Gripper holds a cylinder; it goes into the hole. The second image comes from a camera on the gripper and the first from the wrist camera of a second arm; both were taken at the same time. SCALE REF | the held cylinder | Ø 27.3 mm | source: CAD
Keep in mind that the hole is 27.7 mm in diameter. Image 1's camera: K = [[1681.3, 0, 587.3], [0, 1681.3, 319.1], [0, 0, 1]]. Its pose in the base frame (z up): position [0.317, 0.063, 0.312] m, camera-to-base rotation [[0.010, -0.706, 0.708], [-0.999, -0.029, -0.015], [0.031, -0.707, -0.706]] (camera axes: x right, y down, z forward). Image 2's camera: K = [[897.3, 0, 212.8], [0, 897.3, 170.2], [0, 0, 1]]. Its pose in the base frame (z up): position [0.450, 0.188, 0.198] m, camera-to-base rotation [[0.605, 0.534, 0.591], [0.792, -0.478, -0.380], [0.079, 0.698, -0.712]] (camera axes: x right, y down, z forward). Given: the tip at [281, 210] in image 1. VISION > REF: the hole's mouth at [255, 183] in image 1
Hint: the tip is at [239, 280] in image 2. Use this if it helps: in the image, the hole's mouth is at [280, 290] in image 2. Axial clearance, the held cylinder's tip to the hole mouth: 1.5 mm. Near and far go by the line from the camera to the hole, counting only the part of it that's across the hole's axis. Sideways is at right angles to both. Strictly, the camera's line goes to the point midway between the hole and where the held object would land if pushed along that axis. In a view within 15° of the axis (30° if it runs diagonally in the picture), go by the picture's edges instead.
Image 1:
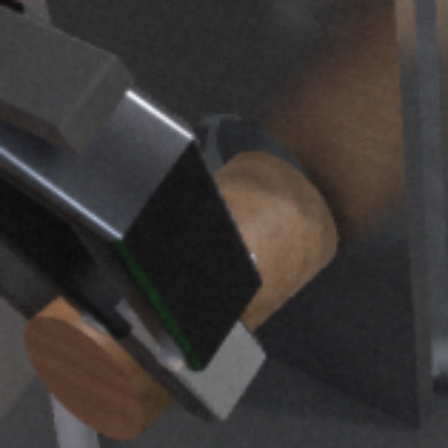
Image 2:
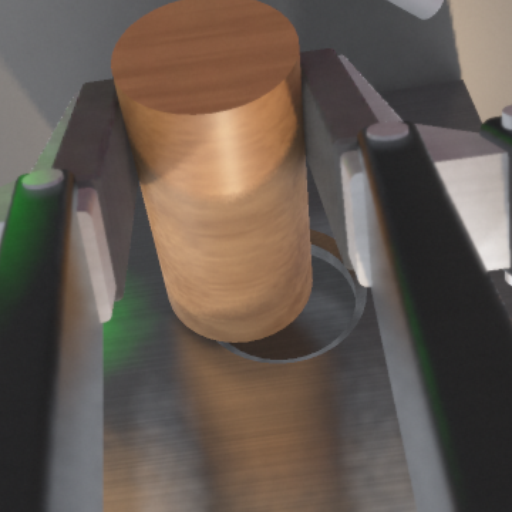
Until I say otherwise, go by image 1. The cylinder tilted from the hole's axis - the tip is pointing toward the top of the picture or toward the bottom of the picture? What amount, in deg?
Down, 1 degree
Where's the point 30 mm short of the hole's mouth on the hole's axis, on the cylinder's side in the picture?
[153, 272]
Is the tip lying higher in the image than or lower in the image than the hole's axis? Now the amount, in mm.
Lower, 7.3 mm
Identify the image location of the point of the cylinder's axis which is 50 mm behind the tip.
[102, 363]
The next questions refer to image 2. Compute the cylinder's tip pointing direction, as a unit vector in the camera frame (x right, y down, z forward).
[0.11, 0.69, 0.71]
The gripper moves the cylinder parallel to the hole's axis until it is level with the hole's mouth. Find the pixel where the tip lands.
[240, 285]
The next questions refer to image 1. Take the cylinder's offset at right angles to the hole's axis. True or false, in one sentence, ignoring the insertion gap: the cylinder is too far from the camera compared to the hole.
False, it is not too far from the camera.
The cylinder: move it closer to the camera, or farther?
Farther
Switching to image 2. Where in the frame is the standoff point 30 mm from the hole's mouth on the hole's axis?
[266, 178]
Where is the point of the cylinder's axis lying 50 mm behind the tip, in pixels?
[208, 75]
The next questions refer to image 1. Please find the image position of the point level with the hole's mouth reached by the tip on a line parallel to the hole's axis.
[286, 206]
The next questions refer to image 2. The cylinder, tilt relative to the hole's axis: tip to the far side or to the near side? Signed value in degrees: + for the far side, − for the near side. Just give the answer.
1
